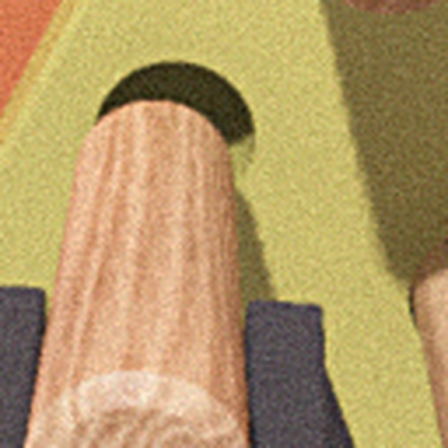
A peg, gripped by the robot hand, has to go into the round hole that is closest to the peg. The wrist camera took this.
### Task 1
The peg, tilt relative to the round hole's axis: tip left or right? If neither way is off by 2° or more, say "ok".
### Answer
ok

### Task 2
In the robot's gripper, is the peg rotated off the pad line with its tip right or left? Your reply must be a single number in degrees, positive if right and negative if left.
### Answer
0

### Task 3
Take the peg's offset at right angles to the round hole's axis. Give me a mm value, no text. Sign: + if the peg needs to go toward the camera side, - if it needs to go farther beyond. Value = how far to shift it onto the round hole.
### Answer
1

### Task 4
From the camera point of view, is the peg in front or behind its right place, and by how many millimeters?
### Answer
Behind, 1 mm

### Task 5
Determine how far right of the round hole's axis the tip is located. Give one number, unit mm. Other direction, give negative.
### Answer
-2

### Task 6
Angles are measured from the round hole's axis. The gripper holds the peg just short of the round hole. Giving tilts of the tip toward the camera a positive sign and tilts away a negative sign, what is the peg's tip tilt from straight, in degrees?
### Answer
-2°

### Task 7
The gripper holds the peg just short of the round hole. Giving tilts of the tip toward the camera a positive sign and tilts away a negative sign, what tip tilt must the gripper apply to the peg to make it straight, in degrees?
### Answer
+2°
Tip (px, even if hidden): (154, 171)
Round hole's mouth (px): (174, 137)
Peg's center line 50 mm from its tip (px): (143, 361)
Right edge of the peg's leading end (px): (215, 176)
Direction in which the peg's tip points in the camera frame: [-0.01, -0.39, 0.92]
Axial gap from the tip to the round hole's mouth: 9 mm
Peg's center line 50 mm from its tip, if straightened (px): (132, 380)
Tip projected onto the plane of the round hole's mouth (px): (157, 141)
